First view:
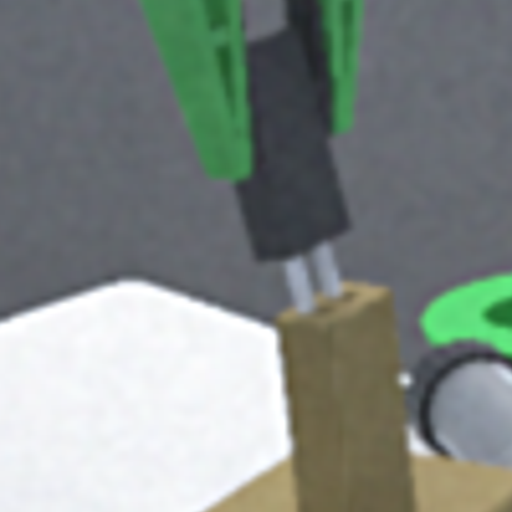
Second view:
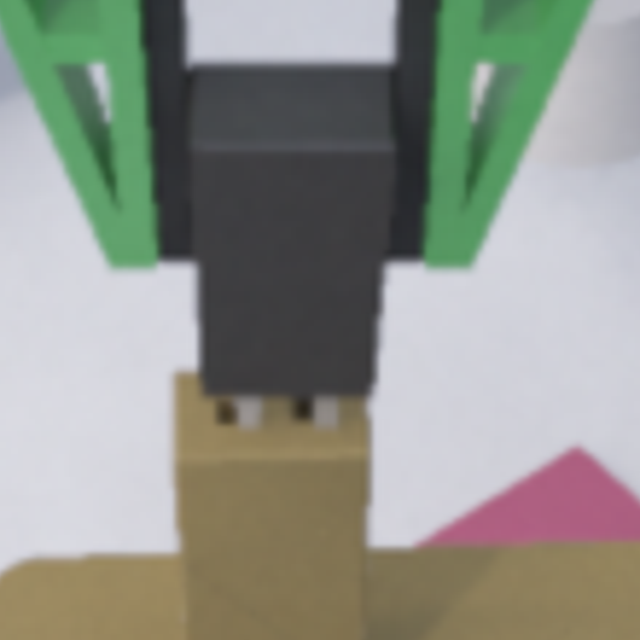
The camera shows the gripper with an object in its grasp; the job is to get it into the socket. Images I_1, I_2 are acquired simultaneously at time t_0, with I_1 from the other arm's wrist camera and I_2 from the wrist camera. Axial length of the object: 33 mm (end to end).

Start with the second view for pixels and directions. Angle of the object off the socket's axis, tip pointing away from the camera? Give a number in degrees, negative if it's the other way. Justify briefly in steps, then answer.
If it were straight, the object would be seen about 41° from end-on
It's seen about 31° from end-on
Its tail end leans 41 - 31 = 10° toward the camera, so its tip points away from the camera
=> +10

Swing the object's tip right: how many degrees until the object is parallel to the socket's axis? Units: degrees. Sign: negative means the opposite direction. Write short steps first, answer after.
Tip at (286, 417)
30 mm back along its center line: (291, 137)
If it were straight, that would be at (285, 66)
The difference has a component of 5.2 px right
At about 17.89 px/mm, that's 5.2 / 17.89 = 0.3 mm
Its tail end leans asin(0.3 / 30) = 1° that way, so its tip points left
=> +1

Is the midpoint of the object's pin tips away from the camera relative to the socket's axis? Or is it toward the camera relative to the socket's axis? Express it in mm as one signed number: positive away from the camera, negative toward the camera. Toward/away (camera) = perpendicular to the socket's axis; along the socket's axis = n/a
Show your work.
The second view: tip at (286, 417), socket at (270, 408)
The first view: tip at (320, 302), socket at (333, 302)
Let g be the gap along the axis, d the offset away from the second view's camera, and s the offset to the right in the second view
s ≈ 1.1 mm
In the second view it looks -0.6 mm out along the axis: 0.66 g + 0.75 d = -0.6
In the first view it looks 0.3 mm out along the axis: 0.94 g - 0.22 d - 0.27 s = 0.3
Solving: g = 0.4 mm, d = -1.1 mm
=> -1.1

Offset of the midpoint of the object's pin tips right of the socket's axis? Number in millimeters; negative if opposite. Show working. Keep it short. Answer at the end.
Tip at (286, 417), socket at (270, 408)
Gap along the axis ≈ 0.3 mm
Pushed straight in, it lands at (286, 420)
Its miss has a component of 15.9 px right
Scale that way ≈ 14.82 px/mm
Offset = 15.9 / 14.82 = 1.1 mm
=> +1.1
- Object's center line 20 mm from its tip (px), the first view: (276, 144)
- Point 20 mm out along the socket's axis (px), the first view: (315, 145)
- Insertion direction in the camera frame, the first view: [0.05, 0.95, 0.31]
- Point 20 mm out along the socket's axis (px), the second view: (268, 188)
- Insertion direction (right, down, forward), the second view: [0.00, 0.62, 0.78]
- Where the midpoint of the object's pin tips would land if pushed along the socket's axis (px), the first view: (320, 304)

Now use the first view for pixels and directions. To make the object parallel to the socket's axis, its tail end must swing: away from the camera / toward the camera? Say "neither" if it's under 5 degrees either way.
Toward

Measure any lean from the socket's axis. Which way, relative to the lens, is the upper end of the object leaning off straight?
Away from the lens
